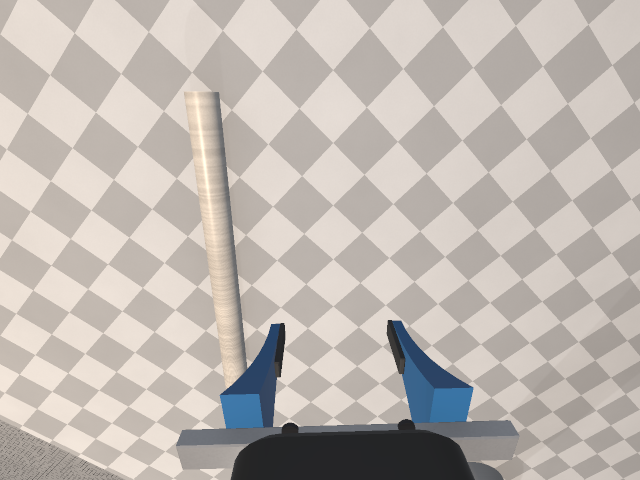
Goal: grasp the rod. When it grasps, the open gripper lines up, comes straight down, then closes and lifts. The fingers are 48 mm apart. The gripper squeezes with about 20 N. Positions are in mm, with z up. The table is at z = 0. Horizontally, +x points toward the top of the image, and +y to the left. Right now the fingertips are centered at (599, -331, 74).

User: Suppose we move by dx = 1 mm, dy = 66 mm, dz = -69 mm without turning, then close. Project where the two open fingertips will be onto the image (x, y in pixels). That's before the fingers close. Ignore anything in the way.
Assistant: (193, 262) and (266, 260)

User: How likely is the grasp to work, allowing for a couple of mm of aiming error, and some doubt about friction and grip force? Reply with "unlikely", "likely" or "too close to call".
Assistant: likely

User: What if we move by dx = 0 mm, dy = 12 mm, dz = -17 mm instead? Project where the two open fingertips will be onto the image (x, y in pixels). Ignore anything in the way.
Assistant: (264, 309) and (357, 306)

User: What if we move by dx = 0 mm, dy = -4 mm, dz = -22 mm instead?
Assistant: (295, 303) and (385, 300)

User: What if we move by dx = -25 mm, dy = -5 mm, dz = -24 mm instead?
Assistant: (299, 338) and (383, 336)
